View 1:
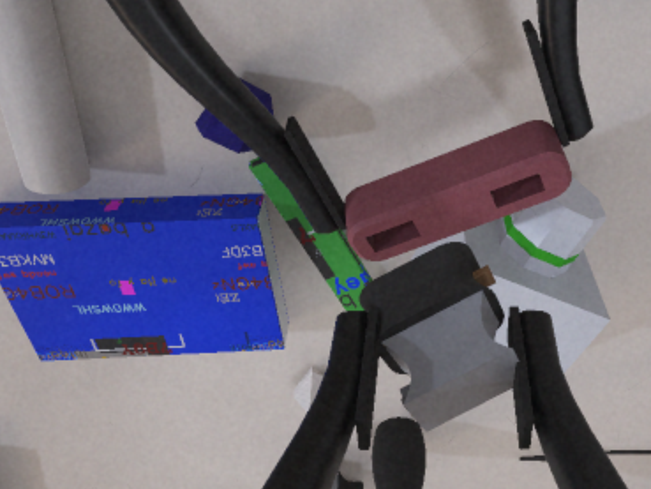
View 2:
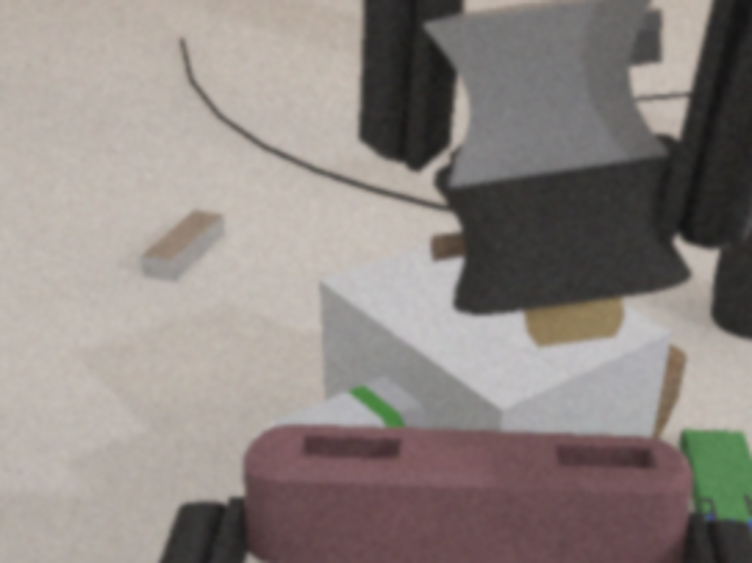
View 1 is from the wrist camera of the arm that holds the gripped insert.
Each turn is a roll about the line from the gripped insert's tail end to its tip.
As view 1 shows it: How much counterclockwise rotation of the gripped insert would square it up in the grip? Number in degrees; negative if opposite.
-20
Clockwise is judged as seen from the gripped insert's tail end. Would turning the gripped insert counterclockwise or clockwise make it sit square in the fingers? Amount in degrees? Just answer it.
20° clockwise
